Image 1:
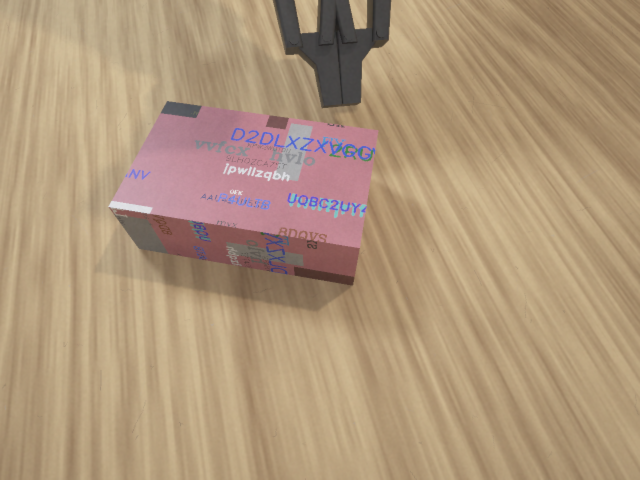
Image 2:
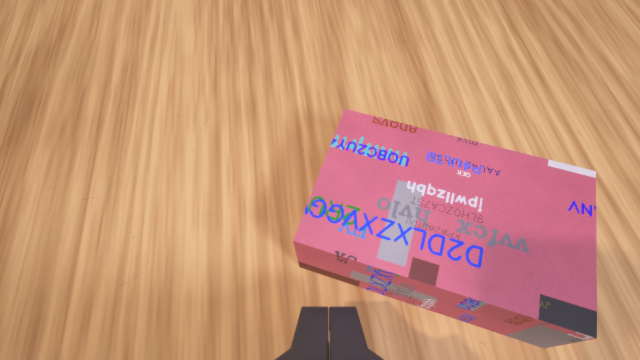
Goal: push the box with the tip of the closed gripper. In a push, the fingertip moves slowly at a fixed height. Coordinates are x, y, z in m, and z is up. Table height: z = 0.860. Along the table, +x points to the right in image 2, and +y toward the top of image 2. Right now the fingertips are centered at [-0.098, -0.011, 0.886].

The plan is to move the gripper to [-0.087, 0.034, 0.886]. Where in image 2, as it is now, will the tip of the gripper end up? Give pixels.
[357, 199]

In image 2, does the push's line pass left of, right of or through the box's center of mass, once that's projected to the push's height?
Left of it

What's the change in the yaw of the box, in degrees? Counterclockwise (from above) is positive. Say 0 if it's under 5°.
-25

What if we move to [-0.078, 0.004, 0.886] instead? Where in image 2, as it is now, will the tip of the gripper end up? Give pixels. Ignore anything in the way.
[385, 276]
